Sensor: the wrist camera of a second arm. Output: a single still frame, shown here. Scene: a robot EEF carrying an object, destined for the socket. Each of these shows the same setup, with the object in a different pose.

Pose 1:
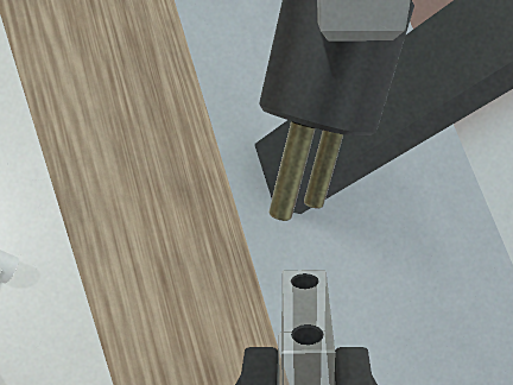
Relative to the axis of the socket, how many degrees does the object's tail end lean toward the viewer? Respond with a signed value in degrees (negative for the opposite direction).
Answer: -13
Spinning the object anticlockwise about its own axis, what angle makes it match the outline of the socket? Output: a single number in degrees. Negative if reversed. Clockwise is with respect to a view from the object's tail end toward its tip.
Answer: 24
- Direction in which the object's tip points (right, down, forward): [-0.26, 0.90, 0.34]
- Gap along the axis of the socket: 18.8 mm

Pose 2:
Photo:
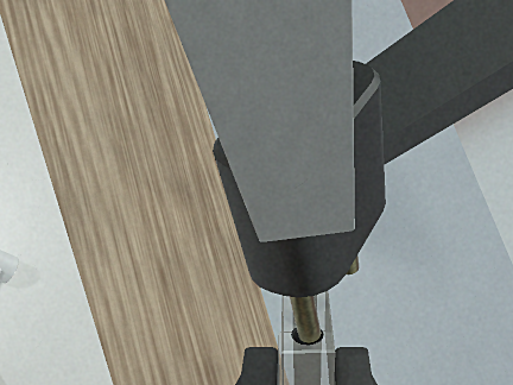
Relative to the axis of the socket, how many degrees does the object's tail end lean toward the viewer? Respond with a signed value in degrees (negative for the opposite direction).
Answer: 12
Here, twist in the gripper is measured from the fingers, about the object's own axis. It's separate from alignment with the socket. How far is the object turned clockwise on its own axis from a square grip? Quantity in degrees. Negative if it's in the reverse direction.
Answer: 28
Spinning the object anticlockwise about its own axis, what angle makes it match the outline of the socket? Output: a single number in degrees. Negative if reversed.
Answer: 29
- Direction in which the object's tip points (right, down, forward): [0.14, 0.69, 0.71]
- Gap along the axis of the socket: 3.2 mm

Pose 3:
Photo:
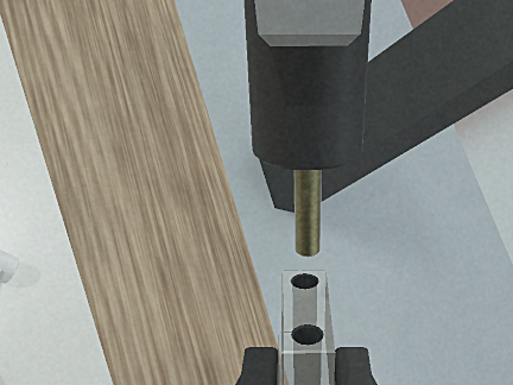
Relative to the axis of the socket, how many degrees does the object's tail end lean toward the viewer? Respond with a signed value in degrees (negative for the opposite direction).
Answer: 0
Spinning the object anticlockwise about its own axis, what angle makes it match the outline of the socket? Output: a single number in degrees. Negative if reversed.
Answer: 0
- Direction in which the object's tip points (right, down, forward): [0.00, 0.83, 0.55]
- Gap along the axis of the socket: 18.5 mm

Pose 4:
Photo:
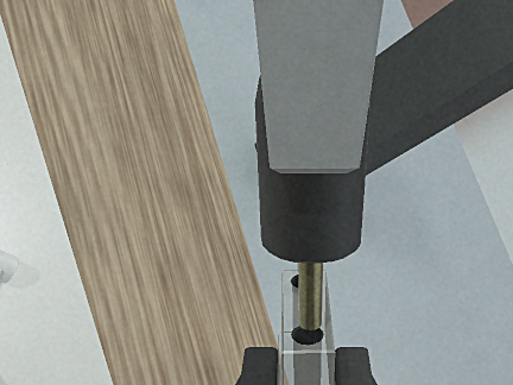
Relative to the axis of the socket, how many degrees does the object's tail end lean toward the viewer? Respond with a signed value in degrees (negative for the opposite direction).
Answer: 0
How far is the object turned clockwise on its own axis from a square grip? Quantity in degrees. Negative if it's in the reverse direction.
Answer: 0
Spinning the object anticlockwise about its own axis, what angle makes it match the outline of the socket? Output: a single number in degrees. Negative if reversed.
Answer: 0
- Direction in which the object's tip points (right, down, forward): [-0.01, 0.83, 0.56]
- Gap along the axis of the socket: 2.3 mm

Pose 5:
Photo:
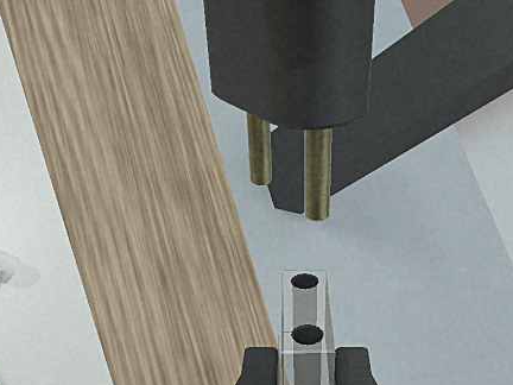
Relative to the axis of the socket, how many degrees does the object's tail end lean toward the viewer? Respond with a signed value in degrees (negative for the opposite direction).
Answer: 0
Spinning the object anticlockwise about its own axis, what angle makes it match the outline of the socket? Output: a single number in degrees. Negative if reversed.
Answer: -33
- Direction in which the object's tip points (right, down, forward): [0.00, 0.83, 0.55]
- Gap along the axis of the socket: 23.7 mm

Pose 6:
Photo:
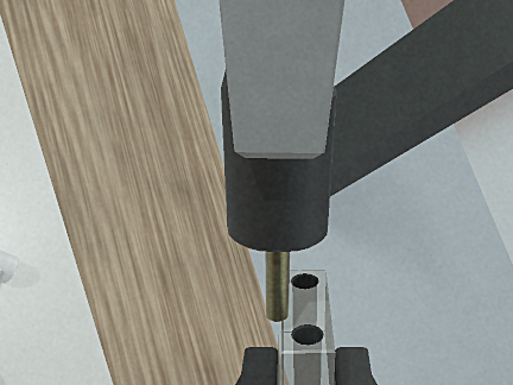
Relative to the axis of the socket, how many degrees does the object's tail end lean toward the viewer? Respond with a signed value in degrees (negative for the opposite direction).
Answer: -1
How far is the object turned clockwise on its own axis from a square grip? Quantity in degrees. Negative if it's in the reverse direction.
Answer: 0
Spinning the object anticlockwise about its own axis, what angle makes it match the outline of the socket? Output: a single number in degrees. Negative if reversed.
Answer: -2
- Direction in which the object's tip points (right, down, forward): [-0.04, 0.84, 0.55]
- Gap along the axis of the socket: 3.8 mm

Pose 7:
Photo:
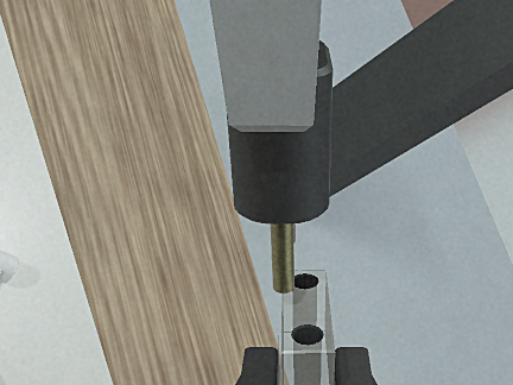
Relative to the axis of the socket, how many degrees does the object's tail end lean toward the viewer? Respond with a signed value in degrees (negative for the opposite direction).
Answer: 0
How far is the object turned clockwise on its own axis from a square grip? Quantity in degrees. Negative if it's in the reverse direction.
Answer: -1
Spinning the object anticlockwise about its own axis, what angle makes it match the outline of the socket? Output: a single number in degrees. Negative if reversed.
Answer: 1
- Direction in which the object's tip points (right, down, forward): [0.00, 0.83, 0.55]
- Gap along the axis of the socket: 5.5 mm

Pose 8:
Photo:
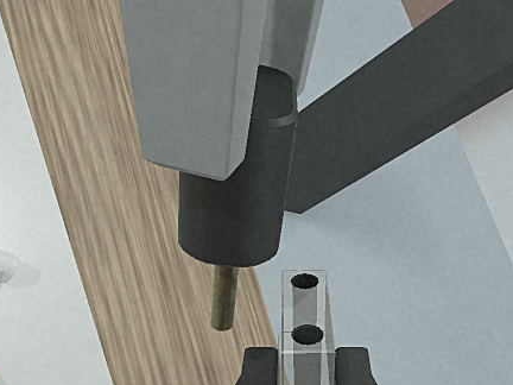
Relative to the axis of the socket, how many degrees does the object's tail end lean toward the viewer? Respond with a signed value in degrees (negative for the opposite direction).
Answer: 2
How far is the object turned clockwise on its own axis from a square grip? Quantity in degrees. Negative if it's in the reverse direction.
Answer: -14
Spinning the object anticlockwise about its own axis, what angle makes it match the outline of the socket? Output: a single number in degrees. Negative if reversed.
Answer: 0
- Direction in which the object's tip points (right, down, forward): [-0.15, 0.81, 0.57]
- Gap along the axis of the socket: 2.6 mm
